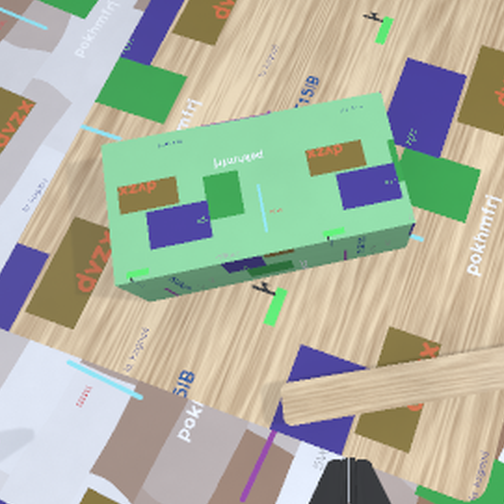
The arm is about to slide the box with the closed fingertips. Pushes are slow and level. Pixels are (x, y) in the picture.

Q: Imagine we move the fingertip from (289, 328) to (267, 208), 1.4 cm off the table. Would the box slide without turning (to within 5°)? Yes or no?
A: Yes
